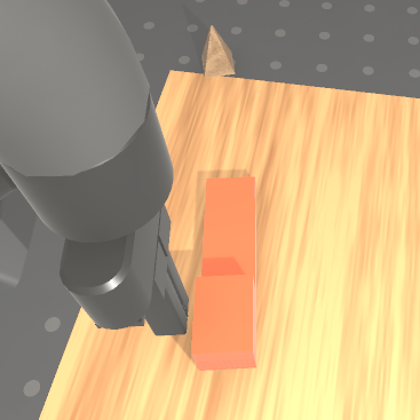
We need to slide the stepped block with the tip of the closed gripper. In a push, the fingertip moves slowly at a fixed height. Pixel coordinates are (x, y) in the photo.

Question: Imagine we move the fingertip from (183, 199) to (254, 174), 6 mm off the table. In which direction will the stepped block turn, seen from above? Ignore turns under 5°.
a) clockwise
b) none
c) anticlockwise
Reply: a
